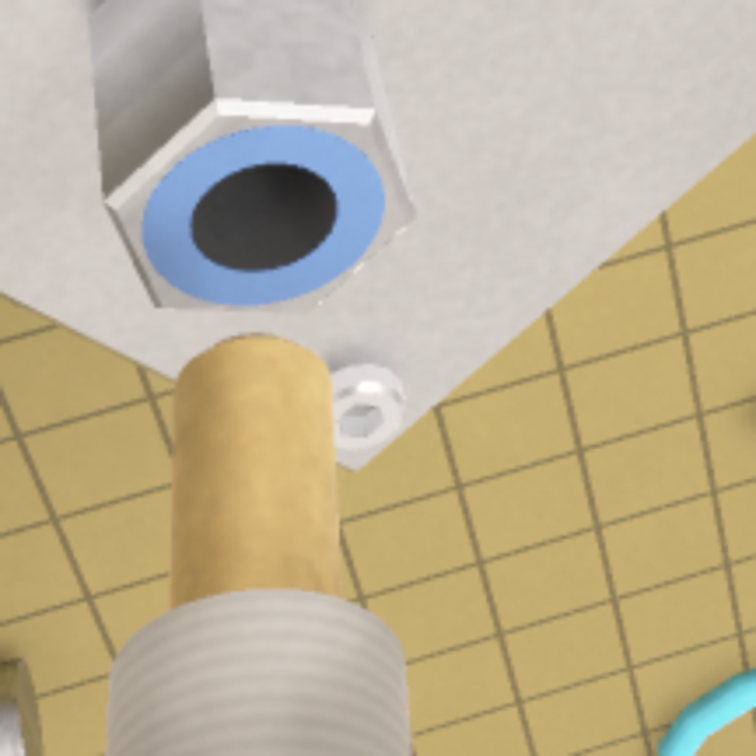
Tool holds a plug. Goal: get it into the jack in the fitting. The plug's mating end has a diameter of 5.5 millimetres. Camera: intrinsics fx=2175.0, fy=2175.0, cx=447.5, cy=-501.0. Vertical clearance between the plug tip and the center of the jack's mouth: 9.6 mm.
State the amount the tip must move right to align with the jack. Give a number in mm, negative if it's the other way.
1.3
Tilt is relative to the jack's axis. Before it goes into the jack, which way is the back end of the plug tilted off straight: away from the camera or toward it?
The back end is tilted 3° away from the camera.
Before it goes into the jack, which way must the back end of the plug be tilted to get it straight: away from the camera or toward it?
The back end must be tilted 3° toward the camera.
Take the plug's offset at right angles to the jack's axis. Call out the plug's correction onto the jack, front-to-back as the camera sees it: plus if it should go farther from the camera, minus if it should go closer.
+3.1 mm
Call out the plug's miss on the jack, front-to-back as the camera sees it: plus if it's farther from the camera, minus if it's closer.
-3.1 mm
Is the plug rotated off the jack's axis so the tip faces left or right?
right
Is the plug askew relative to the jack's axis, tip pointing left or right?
right
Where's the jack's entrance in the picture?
[264, 217]
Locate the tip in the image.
[252, 368]
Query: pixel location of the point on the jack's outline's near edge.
[256, 163]
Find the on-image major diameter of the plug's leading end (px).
109
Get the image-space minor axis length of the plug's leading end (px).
69
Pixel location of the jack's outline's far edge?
[272, 269]
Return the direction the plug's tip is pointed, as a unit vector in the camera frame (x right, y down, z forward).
[-0.09, -0.53, 0.85]
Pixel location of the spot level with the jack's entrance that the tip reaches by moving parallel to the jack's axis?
[222, 167]
